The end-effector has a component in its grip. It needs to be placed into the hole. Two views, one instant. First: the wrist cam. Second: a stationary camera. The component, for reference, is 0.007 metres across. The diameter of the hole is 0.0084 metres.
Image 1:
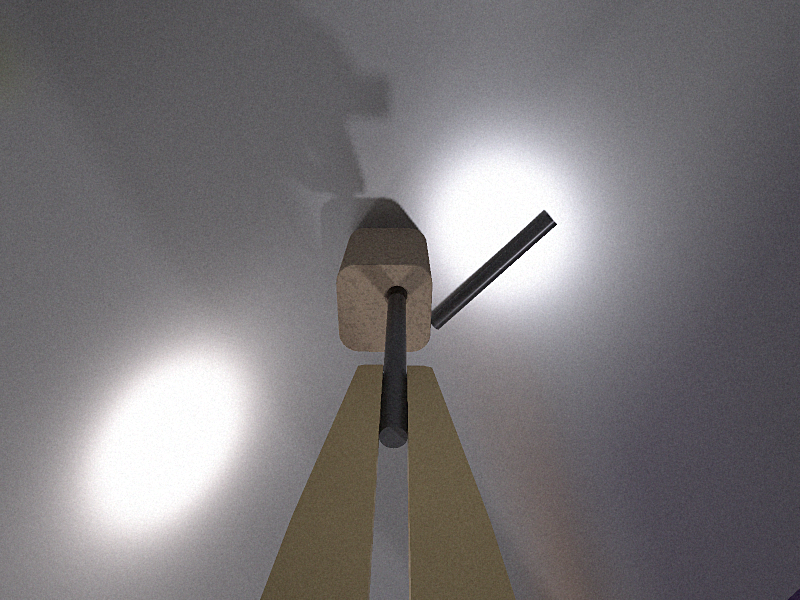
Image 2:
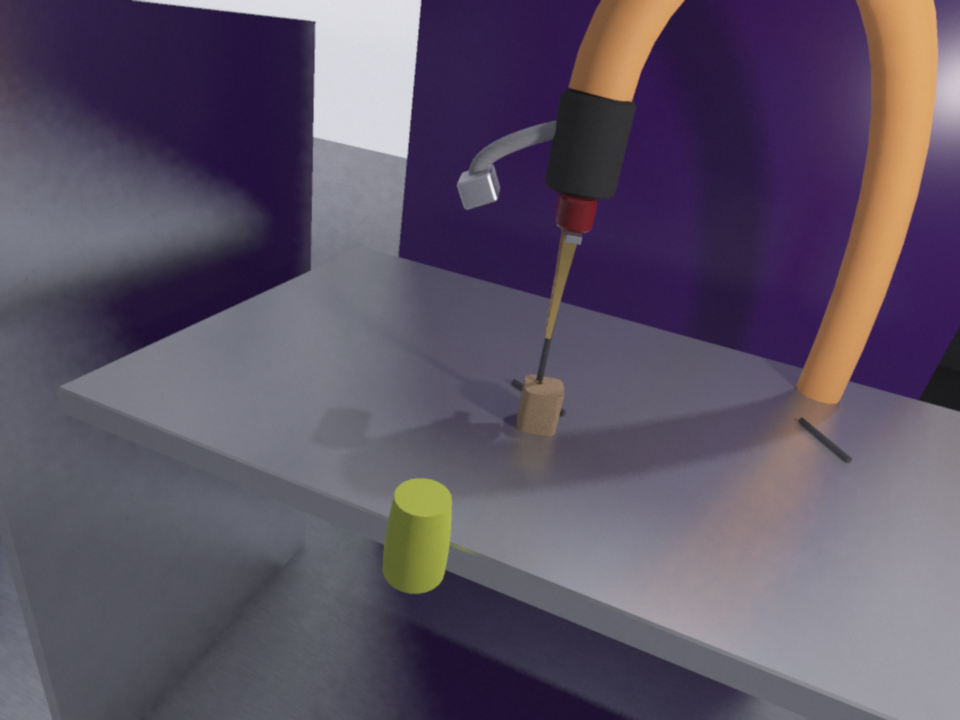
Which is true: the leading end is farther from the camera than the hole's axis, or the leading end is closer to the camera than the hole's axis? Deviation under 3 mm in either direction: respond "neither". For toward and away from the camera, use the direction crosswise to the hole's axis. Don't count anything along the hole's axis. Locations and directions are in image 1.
neither

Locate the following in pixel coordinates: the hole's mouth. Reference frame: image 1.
(396, 296)

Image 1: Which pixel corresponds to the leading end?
(396, 301)

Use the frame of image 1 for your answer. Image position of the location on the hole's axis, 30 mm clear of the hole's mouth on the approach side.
(395, 334)

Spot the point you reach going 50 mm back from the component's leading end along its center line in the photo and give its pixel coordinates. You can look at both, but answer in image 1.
(394, 376)

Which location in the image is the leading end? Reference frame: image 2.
(539, 379)

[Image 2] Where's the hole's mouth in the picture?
(538, 382)

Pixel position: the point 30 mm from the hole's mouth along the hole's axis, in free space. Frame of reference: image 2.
(543, 355)

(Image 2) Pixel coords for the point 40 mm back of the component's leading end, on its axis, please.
(547, 344)

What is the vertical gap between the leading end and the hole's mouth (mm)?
3.1 mm

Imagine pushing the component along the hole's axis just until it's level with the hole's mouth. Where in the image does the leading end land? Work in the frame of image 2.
(538, 382)

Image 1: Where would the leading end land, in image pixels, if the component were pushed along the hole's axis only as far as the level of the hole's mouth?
(396, 297)

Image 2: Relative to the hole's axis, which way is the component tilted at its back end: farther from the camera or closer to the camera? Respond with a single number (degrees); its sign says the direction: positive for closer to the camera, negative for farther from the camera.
0
